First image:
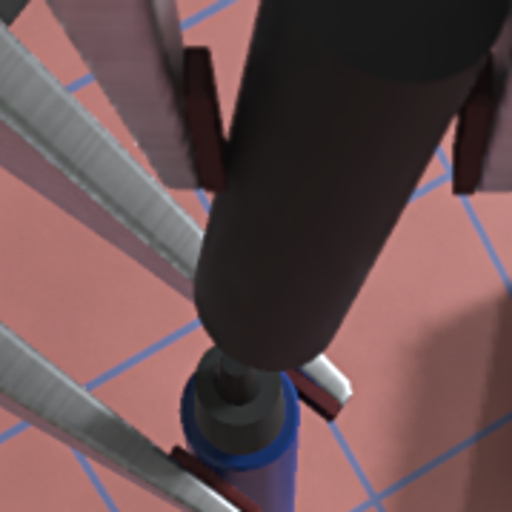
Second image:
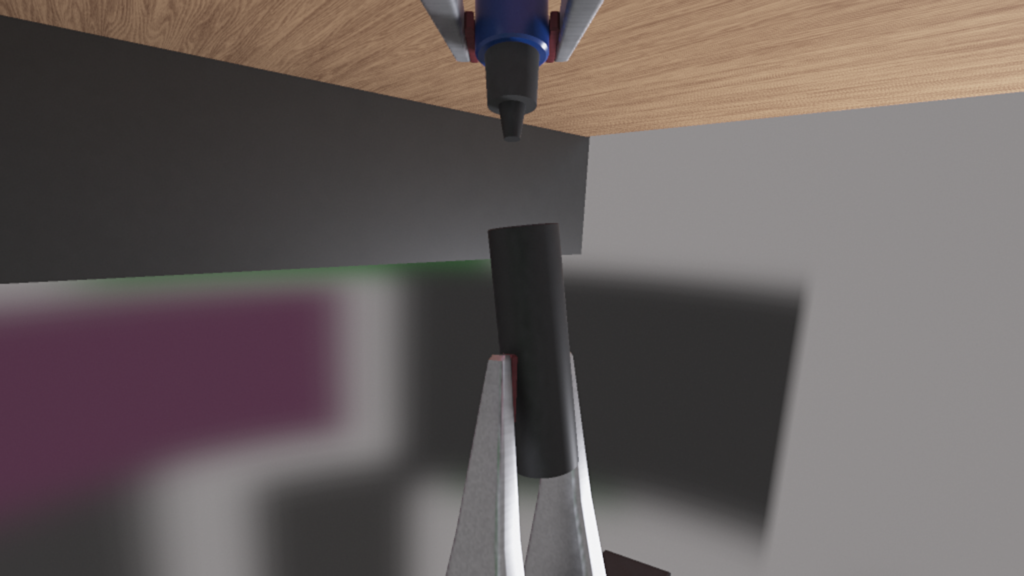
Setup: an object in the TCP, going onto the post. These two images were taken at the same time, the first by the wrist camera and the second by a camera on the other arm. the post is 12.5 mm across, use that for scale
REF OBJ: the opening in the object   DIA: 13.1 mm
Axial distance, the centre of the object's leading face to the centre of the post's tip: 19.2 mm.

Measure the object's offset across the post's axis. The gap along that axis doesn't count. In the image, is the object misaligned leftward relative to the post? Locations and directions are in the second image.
No
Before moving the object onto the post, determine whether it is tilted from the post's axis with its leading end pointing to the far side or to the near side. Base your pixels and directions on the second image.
near side
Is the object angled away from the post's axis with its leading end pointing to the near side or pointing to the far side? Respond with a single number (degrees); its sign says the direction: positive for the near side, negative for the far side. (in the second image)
7.3
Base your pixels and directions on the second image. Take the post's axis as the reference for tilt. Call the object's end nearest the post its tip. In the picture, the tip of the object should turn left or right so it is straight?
right
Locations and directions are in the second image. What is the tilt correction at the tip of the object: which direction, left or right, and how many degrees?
Right, 5.3°
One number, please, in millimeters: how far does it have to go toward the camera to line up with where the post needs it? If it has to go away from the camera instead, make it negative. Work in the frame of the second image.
+3.2 mm
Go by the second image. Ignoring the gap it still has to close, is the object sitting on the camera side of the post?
No
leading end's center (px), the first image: [268, 297]
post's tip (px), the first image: [236, 360]
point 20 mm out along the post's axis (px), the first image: [230, 294]
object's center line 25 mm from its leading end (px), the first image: [310, 187]
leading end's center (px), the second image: [523, 226]
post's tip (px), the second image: [512, 139]
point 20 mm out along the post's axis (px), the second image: [512, 227]
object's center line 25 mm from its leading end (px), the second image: [532, 332]
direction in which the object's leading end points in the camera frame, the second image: [-0.10, -0.99, -0.09]
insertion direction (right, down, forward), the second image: [0.00, -1.00, 0.03]
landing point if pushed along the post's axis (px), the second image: [522, 144]
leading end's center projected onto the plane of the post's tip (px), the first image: [269, 360]
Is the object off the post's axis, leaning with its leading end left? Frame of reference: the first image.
yes
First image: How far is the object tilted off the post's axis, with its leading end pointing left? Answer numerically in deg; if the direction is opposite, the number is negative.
9.0
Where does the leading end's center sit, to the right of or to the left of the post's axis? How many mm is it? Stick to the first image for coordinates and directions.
4.1 mm right
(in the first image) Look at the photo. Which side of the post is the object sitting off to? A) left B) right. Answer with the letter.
B
